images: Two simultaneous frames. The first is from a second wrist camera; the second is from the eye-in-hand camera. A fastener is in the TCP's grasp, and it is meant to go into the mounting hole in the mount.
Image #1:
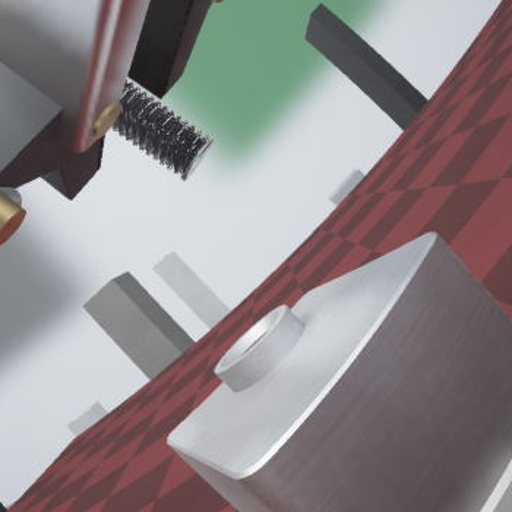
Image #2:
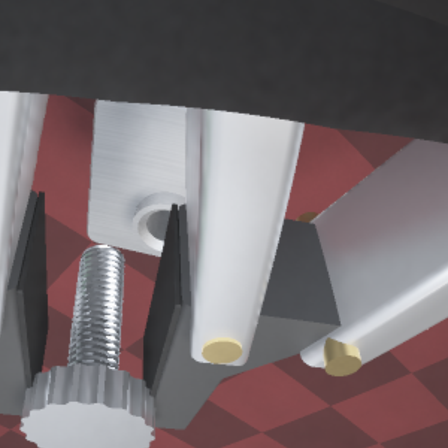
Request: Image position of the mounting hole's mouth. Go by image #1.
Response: [250, 339]

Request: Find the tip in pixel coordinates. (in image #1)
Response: [199, 161]

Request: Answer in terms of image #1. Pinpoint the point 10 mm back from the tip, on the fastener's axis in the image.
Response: [145, 122]

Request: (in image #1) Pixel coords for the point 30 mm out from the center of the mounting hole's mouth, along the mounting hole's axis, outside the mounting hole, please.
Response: [125, 208]

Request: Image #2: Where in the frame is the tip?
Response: [102, 259]

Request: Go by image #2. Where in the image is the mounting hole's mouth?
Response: [165, 231]

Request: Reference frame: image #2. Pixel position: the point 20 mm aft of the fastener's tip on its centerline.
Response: [94, 352]

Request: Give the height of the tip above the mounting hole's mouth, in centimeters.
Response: 2.6

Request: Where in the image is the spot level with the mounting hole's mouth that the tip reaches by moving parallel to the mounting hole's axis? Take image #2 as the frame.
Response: [132, 176]

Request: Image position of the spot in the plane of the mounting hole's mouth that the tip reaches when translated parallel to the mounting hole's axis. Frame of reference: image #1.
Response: [321, 284]

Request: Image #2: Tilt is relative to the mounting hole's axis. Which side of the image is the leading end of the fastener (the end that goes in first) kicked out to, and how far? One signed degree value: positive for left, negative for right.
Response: 10.2°

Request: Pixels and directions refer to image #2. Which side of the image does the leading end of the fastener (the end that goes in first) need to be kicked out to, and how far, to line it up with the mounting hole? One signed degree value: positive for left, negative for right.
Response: -10.2°

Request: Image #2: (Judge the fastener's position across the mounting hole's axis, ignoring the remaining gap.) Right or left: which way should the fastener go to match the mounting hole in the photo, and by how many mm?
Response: Right, 10 mm

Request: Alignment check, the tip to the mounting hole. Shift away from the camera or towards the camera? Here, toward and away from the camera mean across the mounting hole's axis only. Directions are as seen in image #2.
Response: away

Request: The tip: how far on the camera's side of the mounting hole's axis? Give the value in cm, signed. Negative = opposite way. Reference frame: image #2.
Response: 1.2

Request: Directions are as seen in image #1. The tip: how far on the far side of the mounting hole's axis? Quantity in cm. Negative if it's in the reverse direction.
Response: -0.9

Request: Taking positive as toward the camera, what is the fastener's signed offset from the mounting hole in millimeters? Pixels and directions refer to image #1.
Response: +9 mm
